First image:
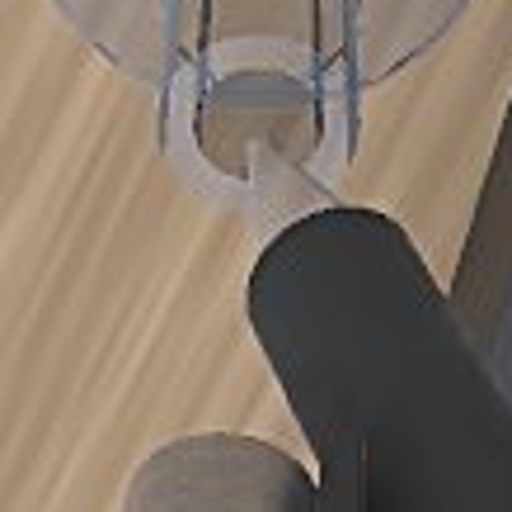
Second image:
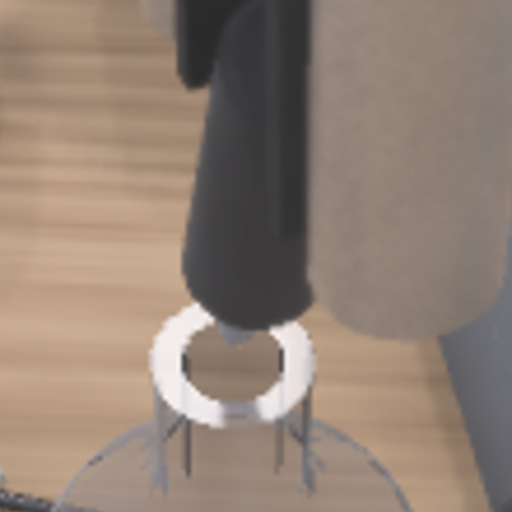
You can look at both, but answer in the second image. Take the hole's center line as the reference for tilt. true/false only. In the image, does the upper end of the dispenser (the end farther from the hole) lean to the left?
false
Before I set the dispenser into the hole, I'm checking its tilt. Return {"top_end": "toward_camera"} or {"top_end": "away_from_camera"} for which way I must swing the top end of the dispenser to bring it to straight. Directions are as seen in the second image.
{"top_end": "away_from_camera"}
